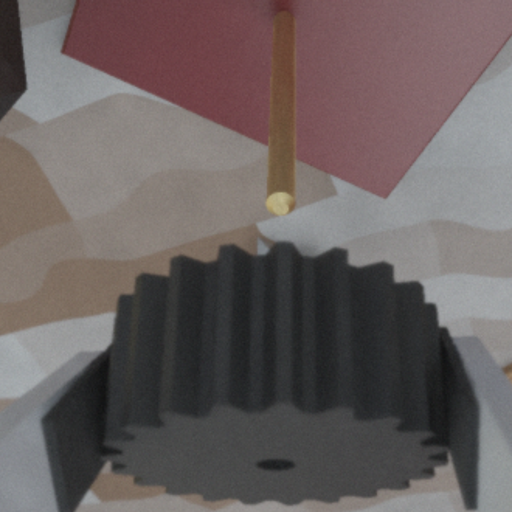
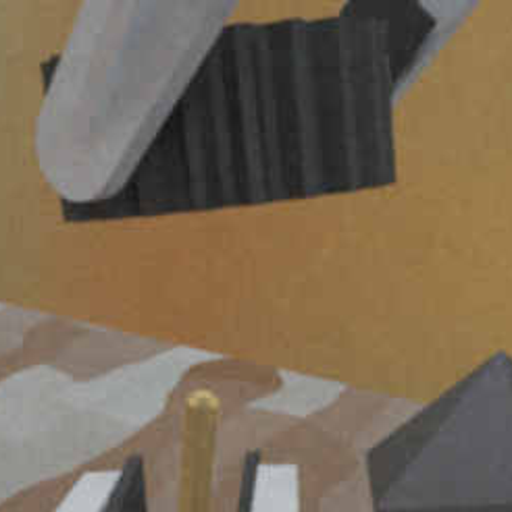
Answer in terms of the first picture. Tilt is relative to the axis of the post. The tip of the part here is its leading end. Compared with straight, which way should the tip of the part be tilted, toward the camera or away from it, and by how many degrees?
Away from the camera, 16°
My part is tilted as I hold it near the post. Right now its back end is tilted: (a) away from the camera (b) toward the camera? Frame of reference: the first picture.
a
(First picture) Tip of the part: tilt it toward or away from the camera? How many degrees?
Away, 16°
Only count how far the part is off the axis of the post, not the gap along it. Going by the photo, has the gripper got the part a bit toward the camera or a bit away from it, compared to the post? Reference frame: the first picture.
A bit toward the camera, 2 mm.
